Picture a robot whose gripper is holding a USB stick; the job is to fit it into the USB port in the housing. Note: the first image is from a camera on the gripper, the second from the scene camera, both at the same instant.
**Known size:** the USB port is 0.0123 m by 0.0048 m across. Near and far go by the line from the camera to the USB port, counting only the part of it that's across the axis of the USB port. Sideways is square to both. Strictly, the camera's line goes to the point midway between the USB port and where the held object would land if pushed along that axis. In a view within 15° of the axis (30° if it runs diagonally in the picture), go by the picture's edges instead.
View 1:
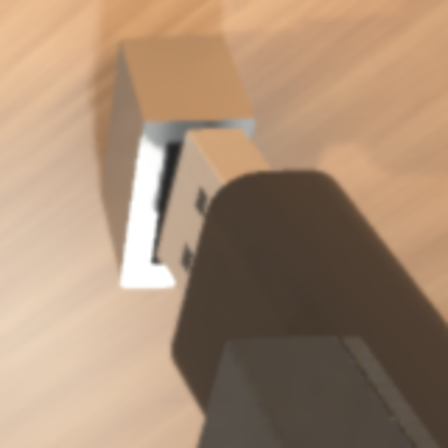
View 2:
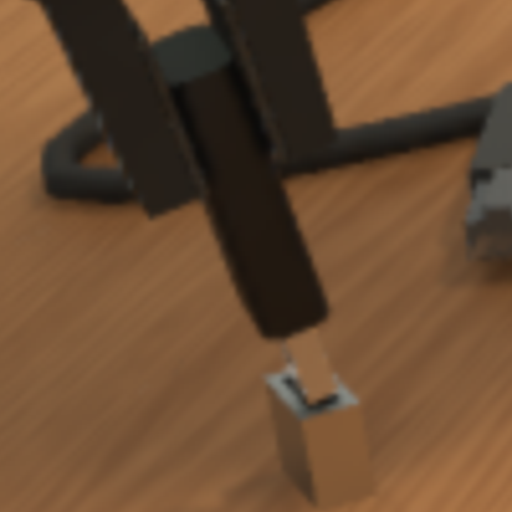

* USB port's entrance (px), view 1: (186, 204)
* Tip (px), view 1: (197, 192)
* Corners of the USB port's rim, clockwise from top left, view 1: (165, 141), (227, 139), (206, 266), (147, 267)
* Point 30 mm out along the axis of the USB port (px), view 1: (254, 424)
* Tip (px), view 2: (314, 381)
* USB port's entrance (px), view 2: (311, 389)
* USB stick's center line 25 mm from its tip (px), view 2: (254, 227)
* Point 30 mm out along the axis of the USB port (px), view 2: (275, 193)
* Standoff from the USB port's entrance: 2.6 mm
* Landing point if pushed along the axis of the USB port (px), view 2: (317, 397)
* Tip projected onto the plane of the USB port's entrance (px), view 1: (192, 176)

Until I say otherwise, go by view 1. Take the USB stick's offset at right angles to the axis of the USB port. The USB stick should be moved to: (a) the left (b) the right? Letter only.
a

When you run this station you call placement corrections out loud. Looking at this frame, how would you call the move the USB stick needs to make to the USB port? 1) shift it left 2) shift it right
1

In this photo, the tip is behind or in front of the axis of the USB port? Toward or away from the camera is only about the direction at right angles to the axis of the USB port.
In front

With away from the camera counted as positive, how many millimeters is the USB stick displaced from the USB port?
-2.5 mm

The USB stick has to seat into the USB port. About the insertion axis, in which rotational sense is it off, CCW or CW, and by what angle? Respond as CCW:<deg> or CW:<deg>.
CW:5

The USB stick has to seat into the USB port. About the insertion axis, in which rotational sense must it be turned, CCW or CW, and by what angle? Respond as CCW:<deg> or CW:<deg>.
CCW:5

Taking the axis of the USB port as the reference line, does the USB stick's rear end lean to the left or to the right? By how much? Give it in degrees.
9 degrees right

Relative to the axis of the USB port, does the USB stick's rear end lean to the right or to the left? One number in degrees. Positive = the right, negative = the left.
9

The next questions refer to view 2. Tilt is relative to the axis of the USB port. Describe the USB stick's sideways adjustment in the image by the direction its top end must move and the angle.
Right, 9°

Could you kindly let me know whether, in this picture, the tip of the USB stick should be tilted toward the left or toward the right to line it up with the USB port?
The tip should be tilted toward the left.
